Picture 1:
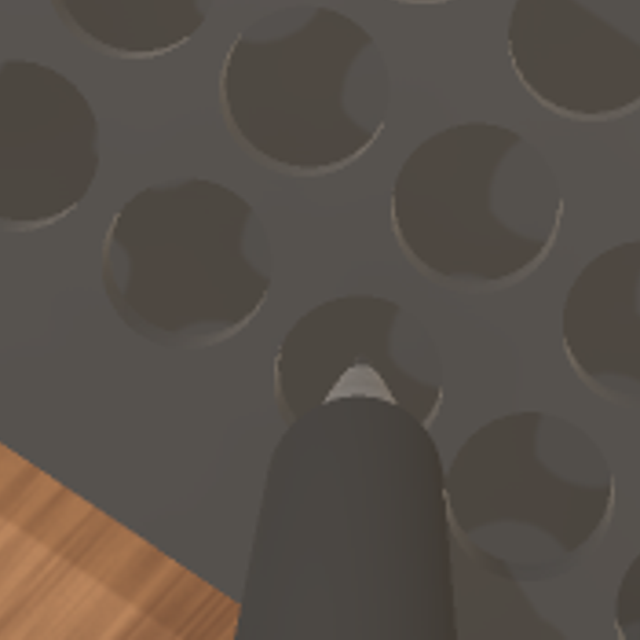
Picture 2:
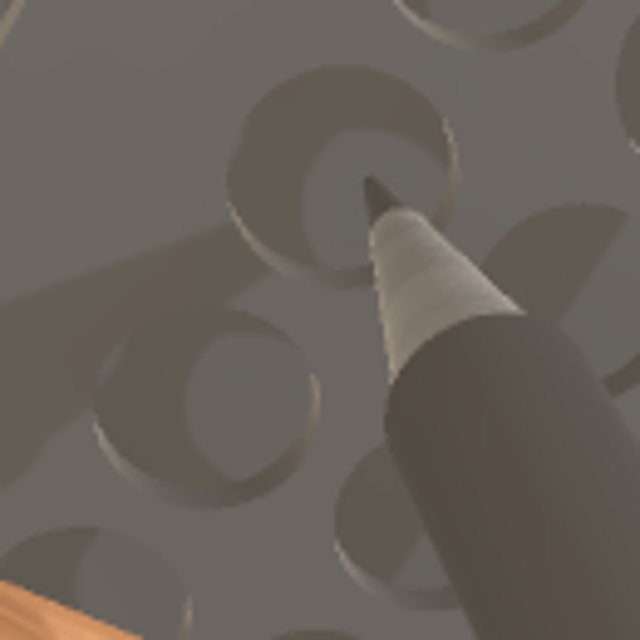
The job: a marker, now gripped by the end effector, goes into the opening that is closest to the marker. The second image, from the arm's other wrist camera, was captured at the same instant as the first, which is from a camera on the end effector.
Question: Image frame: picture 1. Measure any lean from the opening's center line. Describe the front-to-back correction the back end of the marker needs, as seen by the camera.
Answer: Leaning away from the camera

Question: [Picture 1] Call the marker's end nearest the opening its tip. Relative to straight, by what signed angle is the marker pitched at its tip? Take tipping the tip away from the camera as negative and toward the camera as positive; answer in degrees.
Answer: -5°

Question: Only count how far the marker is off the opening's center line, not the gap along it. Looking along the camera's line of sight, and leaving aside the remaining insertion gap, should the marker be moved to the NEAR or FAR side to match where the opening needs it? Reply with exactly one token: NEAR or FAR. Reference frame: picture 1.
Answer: FAR

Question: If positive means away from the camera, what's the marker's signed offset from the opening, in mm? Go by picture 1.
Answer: -1.7 mm

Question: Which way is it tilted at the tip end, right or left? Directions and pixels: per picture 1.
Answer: left

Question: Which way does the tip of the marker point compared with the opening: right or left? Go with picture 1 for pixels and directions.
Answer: Left
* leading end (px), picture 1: (362, 362)
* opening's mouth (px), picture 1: (358, 380)
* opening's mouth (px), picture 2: (344, 180)
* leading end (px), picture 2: (371, 184)
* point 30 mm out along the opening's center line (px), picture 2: (427, 384)
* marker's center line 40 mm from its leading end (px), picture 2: (543, 508)
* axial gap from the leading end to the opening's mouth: 0.2 mm
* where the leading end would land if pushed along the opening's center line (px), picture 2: (371, 183)
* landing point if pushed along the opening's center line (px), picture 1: (362, 361)

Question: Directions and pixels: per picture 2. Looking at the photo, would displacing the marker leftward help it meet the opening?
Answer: Yes

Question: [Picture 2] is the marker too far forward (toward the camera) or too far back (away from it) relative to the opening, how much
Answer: too far back, 0.8 mm

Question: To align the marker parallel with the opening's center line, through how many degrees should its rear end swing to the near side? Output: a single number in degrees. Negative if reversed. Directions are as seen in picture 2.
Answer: 5
